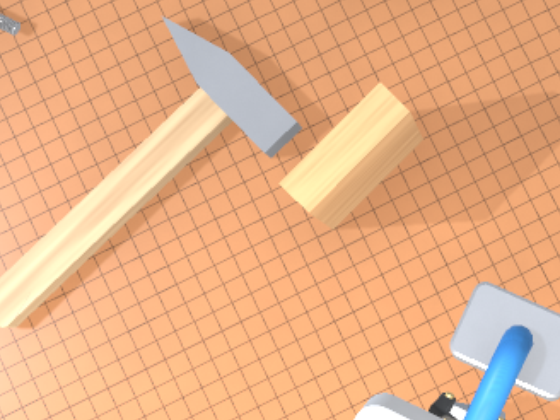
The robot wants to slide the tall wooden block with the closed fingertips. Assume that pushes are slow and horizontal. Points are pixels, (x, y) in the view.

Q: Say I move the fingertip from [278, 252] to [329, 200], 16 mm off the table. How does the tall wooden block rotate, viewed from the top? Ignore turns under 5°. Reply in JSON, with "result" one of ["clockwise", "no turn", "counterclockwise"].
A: {"result": "no turn"}
